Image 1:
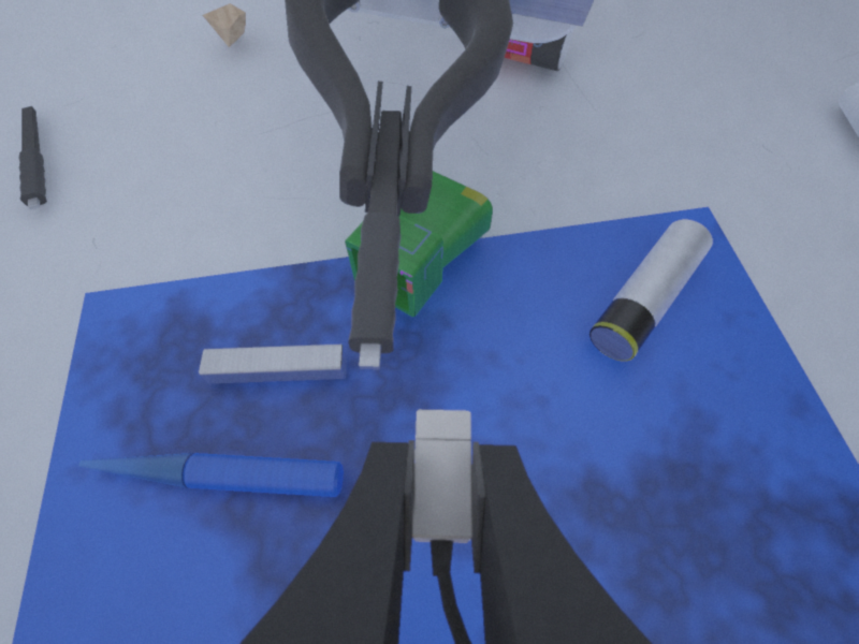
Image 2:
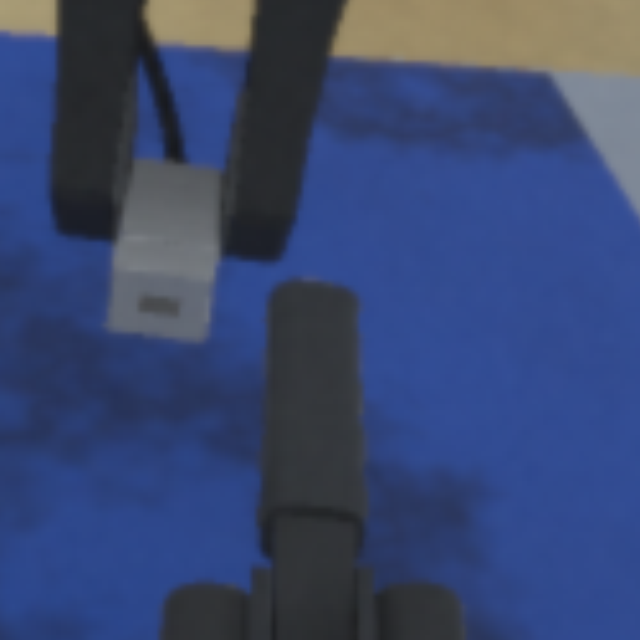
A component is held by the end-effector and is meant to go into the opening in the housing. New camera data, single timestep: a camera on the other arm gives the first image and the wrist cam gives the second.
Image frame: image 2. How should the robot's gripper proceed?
Move the component 15.7 mm left and 8.4 mm away from the camera. Then guide it straight in.
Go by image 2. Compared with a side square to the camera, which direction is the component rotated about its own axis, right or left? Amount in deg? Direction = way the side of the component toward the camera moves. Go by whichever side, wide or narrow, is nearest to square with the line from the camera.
Unclear from this view: probably between 18° left and 22° right. I'd look again from closer, or from another side.
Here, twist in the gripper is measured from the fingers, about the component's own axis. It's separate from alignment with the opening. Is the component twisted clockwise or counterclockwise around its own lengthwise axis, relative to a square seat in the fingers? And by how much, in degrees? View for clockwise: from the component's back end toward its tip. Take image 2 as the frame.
Hard to tell from this view: somewhere between 27° clockwise and 14° counterclockwise. I'd look again from closer, or from another side.
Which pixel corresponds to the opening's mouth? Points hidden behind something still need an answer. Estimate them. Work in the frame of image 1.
(443, 416)
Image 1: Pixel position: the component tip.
(369, 367)
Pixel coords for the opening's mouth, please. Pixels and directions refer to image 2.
(159, 305)
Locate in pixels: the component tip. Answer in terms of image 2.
(312, 286)
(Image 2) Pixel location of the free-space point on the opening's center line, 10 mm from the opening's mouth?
(151, 360)
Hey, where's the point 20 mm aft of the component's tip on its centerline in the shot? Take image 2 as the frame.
(312, 408)
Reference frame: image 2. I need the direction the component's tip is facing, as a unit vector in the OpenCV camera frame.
[0.00, -0.58, 0.81]
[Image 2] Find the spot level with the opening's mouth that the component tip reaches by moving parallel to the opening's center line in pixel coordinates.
(312, 251)
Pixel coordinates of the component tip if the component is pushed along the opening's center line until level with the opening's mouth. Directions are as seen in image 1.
(366, 399)
